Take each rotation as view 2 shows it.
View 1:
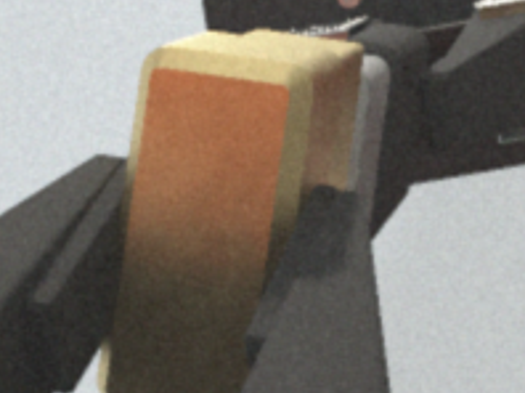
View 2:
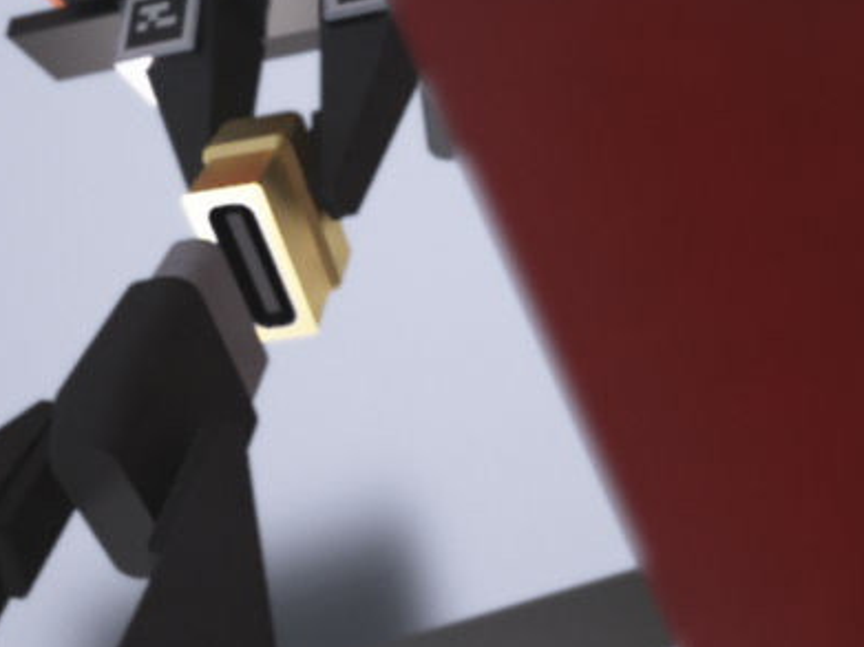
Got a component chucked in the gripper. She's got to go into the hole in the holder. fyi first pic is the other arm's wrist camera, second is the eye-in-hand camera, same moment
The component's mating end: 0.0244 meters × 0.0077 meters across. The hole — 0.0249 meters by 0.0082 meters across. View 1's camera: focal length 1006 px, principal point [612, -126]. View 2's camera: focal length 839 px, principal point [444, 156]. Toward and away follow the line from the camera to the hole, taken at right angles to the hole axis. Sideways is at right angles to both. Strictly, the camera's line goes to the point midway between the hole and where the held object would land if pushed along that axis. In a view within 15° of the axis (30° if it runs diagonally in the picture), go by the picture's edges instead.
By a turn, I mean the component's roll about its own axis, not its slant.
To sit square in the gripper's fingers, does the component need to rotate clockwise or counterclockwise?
Clockwise
